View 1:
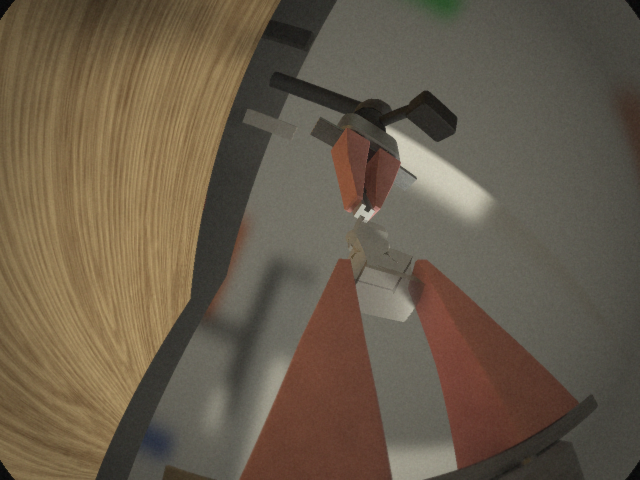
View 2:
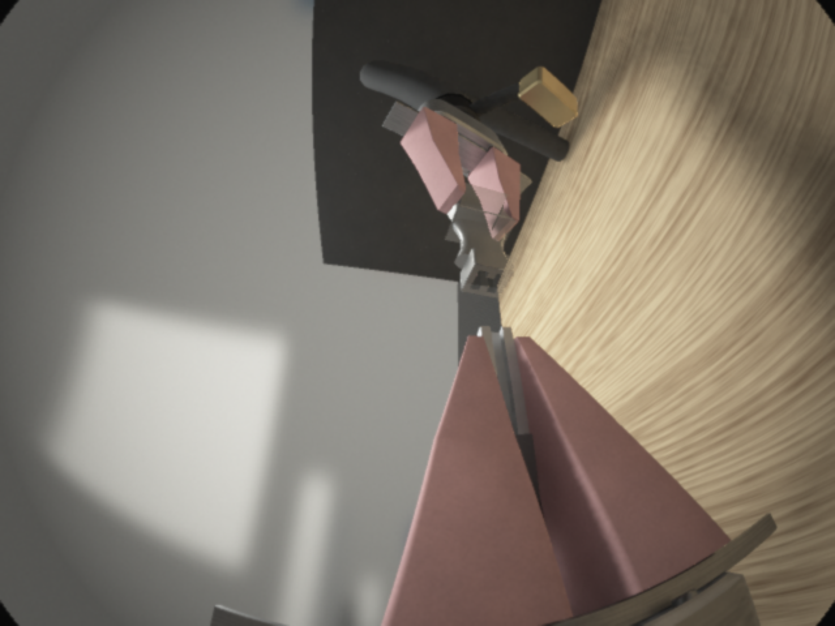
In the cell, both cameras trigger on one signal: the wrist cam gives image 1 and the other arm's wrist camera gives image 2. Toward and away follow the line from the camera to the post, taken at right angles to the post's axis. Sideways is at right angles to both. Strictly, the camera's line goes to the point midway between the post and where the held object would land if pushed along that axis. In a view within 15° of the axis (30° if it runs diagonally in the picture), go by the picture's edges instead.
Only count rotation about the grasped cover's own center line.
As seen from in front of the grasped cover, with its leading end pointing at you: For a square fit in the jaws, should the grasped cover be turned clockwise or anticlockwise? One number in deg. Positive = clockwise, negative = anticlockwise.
17
